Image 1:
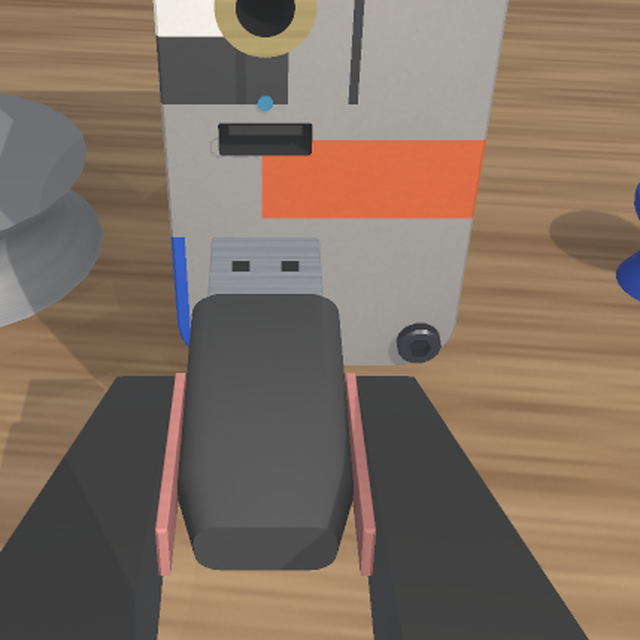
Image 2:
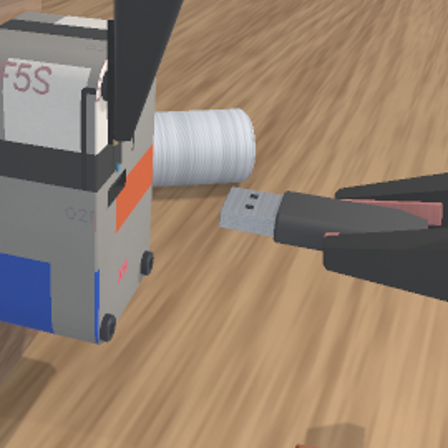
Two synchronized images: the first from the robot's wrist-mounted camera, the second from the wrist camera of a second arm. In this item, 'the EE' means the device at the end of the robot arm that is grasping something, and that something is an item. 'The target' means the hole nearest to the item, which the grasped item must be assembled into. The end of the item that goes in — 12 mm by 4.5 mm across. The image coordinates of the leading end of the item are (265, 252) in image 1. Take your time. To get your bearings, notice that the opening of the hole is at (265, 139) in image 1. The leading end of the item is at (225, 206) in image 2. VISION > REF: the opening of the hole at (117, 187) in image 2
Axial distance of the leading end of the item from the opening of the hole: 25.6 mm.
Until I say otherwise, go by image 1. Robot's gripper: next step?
It's lined up and straight, so push it straight in.
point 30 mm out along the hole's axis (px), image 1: (265, 276)
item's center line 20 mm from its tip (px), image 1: (265, 370)
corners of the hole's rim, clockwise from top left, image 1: (217, 122), (312, 122), (311, 155), (219, 155)
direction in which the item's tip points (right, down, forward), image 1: [0.00, -0.69, 0.73]
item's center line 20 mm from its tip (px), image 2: (316, 222)
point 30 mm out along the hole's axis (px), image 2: (244, 209)
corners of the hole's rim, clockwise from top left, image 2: (126, 167), (125, 185), (108, 208), (108, 189)
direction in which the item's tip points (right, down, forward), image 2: [-0.94, -0.16, 0.29]
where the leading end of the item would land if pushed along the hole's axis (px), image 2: (117, 187)
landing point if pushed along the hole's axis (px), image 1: (265, 139)
